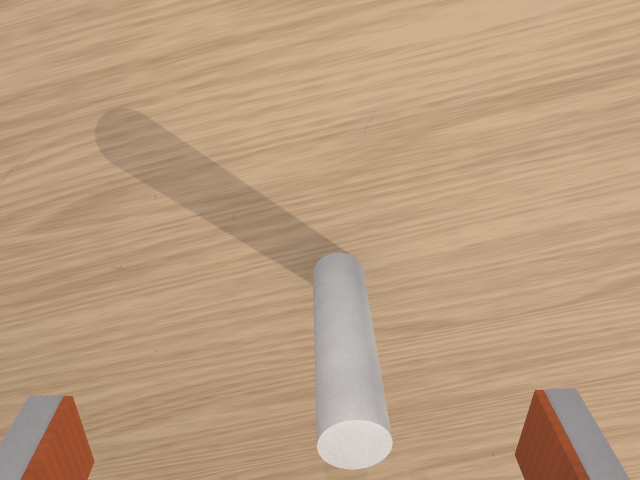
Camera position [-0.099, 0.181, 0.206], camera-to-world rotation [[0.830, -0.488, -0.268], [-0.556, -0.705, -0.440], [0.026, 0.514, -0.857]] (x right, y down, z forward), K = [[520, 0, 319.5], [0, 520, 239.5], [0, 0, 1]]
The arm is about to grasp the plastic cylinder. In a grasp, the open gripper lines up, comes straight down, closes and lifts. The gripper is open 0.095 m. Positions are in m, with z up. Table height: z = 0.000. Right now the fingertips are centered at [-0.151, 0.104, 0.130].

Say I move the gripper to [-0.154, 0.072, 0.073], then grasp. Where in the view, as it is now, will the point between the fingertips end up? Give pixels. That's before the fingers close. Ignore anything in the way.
[352, 343]

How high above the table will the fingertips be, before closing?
0.073 m

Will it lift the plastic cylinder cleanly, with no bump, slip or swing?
No

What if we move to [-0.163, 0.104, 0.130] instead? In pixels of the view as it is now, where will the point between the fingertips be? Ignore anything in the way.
[263, 445]

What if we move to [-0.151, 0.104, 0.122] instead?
[307, 397]

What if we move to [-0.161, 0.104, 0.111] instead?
[272, 381]

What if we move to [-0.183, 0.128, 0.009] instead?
[208, 183]

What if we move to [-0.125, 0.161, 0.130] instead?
[238, 156]

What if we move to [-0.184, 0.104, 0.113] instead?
[202, 422]

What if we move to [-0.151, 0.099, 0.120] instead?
[319, 403]

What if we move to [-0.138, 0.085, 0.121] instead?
[396, 418]
